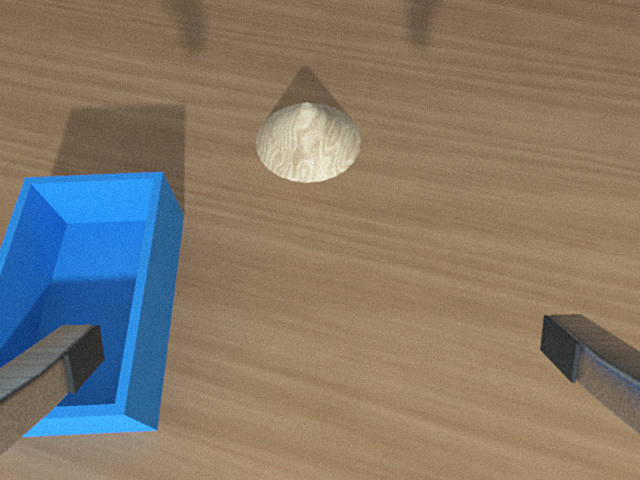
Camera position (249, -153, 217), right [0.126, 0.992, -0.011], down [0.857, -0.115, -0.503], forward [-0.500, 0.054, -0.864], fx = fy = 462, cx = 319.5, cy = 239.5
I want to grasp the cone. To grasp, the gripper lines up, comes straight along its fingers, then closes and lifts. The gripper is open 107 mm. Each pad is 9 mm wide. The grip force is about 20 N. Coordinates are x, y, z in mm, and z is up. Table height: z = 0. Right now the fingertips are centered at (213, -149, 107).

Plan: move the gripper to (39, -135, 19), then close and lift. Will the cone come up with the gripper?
No.

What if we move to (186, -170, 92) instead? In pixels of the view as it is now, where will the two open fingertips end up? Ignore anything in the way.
(63, 280) and (420, 272)
